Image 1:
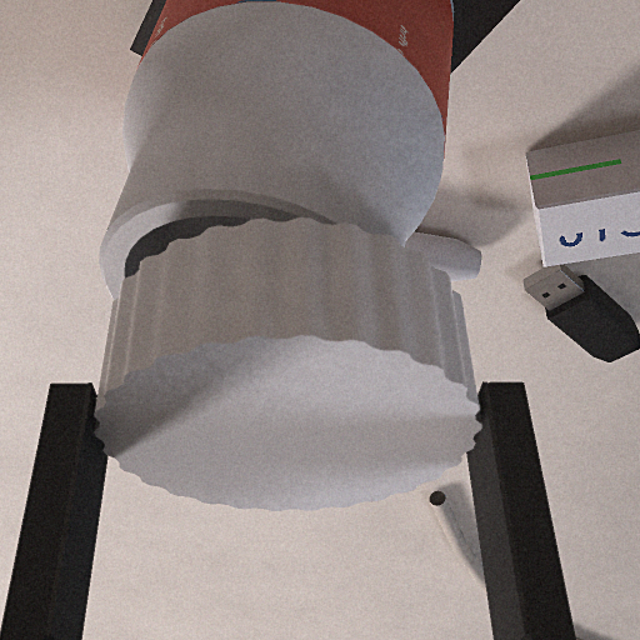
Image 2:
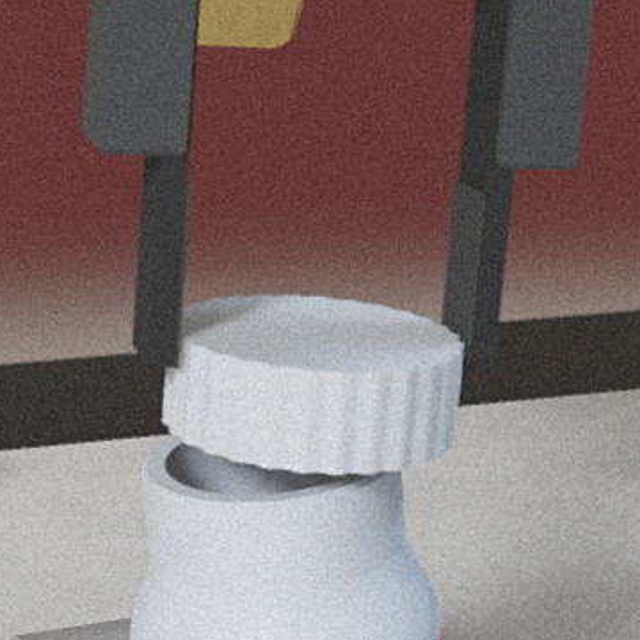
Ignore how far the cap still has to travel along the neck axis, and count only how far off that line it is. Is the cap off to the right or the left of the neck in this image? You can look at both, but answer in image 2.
The right

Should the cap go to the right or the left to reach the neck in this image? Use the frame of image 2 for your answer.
The left

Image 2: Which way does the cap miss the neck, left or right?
right

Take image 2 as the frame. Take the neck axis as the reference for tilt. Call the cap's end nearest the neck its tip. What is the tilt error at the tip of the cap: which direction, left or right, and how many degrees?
Left, 9.3°

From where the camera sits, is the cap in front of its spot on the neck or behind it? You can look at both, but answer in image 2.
behind

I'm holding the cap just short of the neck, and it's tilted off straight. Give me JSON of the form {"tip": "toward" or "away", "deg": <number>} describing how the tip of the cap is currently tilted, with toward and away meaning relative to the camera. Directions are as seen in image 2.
{"tip": "toward", "deg": 2.2}
